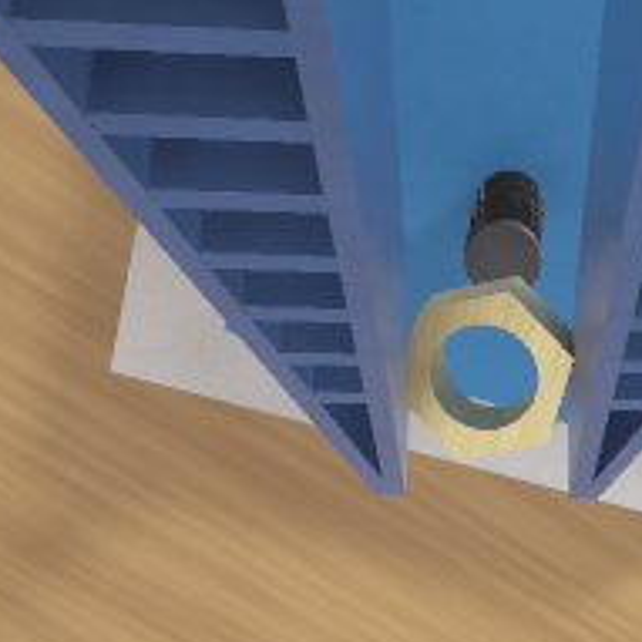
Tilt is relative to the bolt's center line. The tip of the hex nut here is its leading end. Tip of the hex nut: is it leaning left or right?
Right.

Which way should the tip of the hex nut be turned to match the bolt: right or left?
Left

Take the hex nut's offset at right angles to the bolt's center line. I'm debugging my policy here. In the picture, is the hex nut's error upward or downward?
Downward
